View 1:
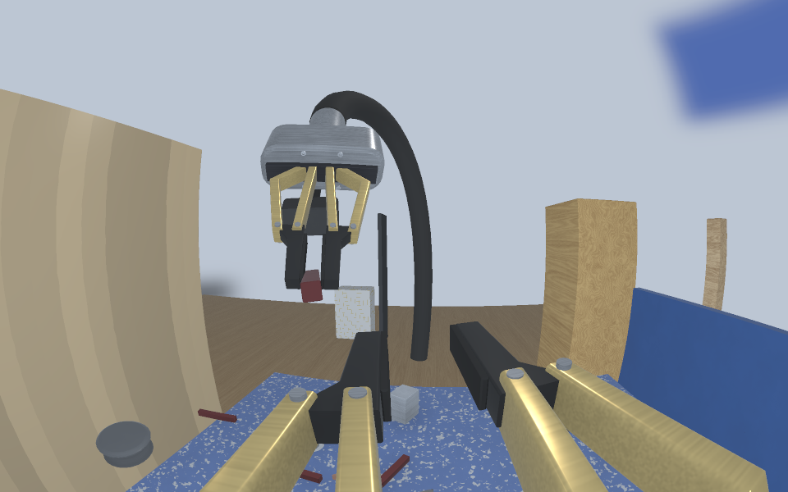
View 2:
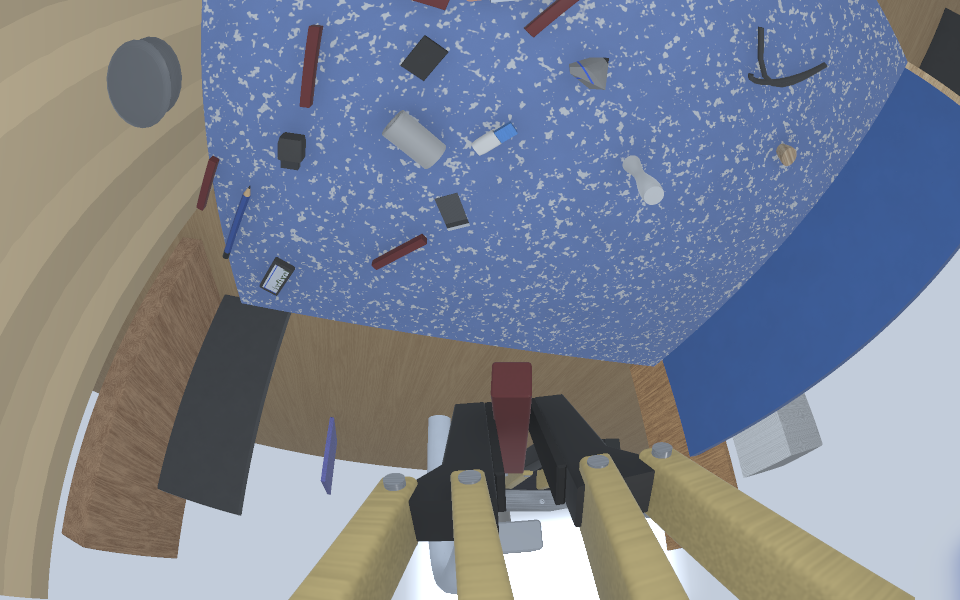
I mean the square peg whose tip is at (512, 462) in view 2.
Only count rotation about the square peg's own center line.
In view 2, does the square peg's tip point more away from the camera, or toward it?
Away
